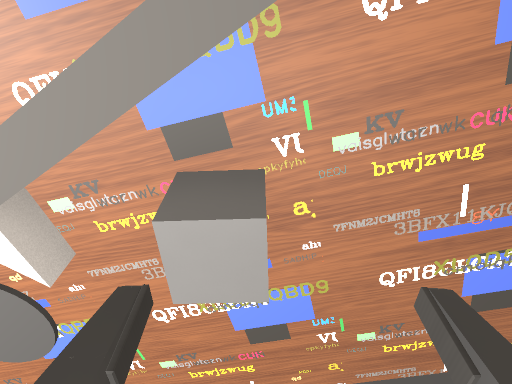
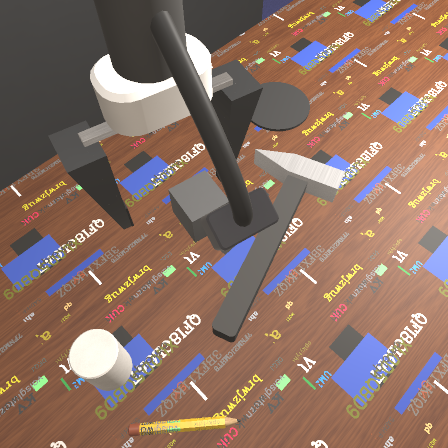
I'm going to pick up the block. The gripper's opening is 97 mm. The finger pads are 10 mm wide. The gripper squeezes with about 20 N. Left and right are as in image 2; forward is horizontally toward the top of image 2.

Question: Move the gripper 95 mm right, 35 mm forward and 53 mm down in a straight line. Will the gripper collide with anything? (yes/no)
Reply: yes
